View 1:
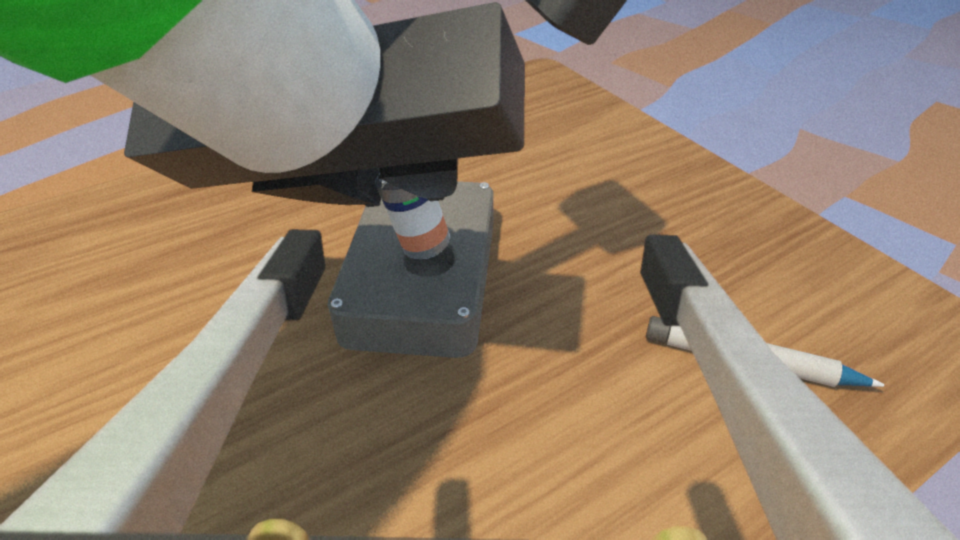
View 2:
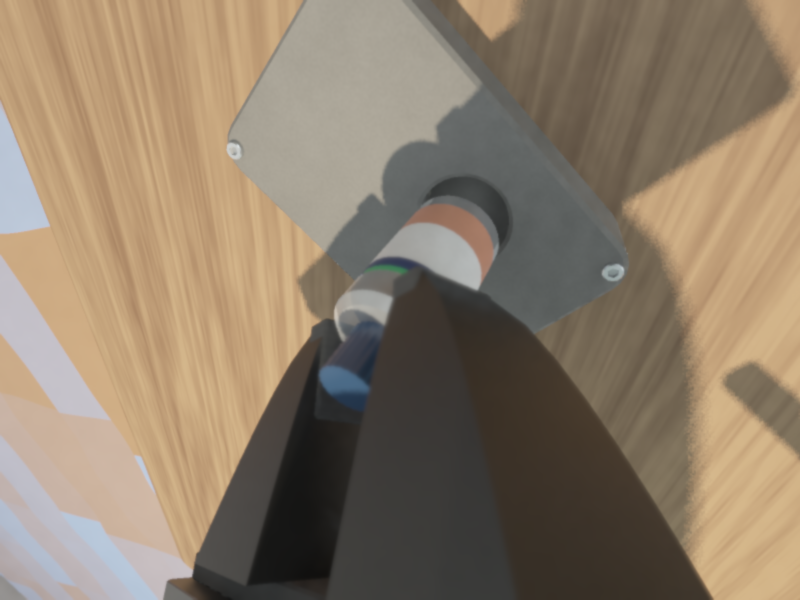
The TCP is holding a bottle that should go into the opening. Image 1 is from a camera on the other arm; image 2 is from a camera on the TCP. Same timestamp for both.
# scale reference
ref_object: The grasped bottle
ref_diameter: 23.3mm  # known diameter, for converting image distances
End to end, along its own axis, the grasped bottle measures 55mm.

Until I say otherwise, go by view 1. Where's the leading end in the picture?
(427, 245)

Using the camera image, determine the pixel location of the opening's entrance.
(428, 257)

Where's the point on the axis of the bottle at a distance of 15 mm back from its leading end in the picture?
(418, 221)

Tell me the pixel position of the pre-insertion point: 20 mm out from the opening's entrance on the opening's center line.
(426, 225)

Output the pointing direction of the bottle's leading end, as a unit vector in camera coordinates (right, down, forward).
[0.24, 0.73, 0.64]

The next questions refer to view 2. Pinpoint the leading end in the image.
(457, 233)

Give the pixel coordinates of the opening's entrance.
(462, 222)

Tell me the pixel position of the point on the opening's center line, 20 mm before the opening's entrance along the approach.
(447, 253)

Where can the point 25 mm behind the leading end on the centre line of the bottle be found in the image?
(417, 289)

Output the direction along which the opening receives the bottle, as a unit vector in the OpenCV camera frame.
[0.30, -0.50, 0.81]

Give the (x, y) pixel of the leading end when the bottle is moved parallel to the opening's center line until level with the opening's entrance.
(462, 223)

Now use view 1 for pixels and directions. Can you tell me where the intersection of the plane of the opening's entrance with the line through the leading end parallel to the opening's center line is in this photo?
(428, 257)

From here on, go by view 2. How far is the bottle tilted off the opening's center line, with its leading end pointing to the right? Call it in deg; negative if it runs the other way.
6

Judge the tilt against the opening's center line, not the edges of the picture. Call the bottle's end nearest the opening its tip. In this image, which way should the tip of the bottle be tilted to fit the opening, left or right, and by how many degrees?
Left, 6 degrees

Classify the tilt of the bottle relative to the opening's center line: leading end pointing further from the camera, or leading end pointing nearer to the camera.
nearer

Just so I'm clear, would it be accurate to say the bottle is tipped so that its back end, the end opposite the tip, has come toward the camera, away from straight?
No

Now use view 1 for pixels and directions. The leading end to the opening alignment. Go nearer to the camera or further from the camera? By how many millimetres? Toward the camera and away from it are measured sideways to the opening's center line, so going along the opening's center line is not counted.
0 mm
